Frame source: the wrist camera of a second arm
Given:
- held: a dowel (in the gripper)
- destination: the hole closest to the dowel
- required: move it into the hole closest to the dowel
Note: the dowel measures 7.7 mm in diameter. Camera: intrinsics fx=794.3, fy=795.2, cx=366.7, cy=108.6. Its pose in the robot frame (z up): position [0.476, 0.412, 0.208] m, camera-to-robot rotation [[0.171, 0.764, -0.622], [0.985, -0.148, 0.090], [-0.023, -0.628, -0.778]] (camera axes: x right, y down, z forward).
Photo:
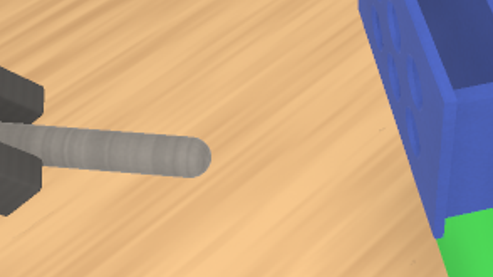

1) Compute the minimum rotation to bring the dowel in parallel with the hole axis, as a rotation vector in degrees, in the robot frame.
[1, 0, 19]
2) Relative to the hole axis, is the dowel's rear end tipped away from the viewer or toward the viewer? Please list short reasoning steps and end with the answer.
If it were straight, the dowel would be seen about 94° from end-on
It's seen about 105° from end-on
Its rear end leans 105 - 94 = 11° away from the viewer, so its leading end points toward the viewer
Answer: away
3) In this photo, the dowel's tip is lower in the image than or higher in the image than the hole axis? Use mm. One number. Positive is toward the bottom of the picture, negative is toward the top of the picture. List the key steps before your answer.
Leading end at [210, 158], hole at [412, 132]
Gap along the axis ≈ 38.5 mm
Pushed straight in, it lands at [409, 118]
Its miss has a component of 13.9 px toward the top of the picture
Scale that way ≈ 5.2 px/mm
Offset = 13.9 / 5.2 = 2.7 mm
Answer: -2.7
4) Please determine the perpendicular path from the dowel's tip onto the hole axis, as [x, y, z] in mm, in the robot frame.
[2.6, 0.2, -1.0]
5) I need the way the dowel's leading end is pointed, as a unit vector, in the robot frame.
[0.27, 0.96, -0.01]
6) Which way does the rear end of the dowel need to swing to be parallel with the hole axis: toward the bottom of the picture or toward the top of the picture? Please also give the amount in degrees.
down, 16 degrees
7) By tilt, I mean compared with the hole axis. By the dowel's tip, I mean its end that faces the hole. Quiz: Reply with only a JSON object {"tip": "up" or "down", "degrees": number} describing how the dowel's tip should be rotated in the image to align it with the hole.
{"tip": "up", "degrees": 16}
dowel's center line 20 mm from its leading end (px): [106, 150]
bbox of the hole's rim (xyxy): [406, 109, 418, 154]
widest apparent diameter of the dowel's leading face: 19 px
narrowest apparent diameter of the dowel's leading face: 5 px
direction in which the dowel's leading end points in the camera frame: [0.99, 0.07, -0.08]
